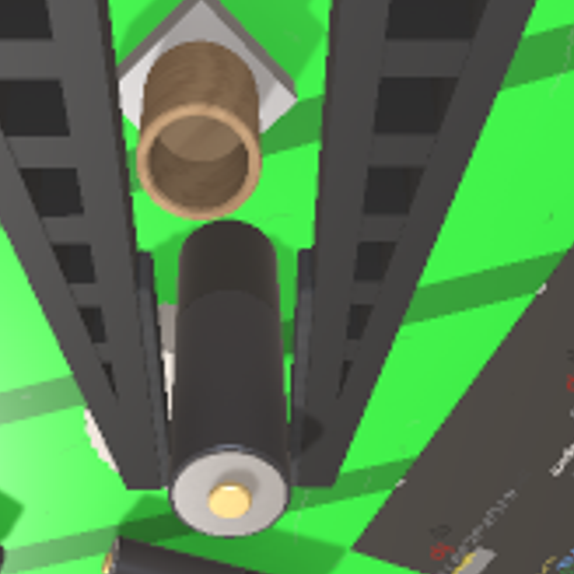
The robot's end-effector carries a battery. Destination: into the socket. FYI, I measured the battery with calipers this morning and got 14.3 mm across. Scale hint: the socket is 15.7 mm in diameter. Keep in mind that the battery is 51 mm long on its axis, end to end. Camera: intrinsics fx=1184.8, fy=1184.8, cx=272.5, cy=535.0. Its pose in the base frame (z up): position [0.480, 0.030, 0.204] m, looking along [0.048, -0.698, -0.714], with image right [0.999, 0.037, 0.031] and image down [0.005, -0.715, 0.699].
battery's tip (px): (228, 262)
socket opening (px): (199, 165)
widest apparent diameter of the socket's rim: 101 px
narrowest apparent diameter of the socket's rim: 93 px
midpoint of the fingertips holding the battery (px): (230, 470)
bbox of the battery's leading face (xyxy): [178, 217, 277, 303]
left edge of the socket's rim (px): (148, 163)
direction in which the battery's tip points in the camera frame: [-0.03, -0.70, 0.71]
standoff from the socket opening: 22.4 mm
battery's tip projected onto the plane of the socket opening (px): (227, 186)
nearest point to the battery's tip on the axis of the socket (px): (196, 240)
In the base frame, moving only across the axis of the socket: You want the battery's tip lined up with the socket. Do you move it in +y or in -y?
+y
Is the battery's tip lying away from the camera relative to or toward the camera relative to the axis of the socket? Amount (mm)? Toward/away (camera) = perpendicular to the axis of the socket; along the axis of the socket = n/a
away, 3.4 mm
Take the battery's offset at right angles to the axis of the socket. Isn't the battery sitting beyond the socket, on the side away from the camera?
Yes
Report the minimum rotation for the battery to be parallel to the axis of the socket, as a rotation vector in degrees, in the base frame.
[0, 0, 0]
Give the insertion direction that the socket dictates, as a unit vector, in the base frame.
[0.00, 0.00, -1.00]
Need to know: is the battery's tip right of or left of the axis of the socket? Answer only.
right
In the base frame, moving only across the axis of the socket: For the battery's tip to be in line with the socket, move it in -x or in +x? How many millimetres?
-x, 4.5 mm
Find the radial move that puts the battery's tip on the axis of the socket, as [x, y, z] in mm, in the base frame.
[-4.5, 3.5, 0.0]
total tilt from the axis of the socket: 0°
